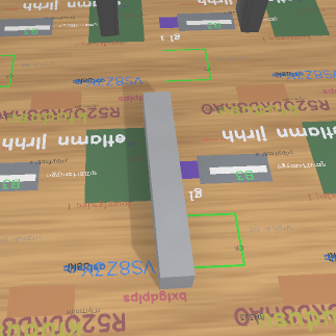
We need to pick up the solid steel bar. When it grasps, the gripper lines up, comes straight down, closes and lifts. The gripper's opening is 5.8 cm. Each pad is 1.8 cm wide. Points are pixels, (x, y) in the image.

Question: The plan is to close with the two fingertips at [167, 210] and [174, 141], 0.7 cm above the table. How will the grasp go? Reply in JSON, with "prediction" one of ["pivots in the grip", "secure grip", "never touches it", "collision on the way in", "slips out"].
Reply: {"prediction": "collision on the way in"}
